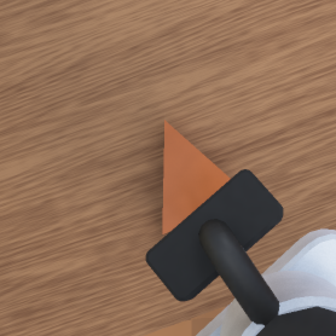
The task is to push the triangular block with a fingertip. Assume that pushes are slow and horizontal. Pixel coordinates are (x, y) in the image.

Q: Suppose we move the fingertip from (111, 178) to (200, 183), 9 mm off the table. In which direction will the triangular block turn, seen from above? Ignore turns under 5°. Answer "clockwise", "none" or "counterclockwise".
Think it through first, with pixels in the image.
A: In the image, it goes mostly right.
The center of mass is at (192, 182).
The push's line passes through the center of mass.
Pushing right, through the center of mass, slides it with almost no turn.
Answer: none
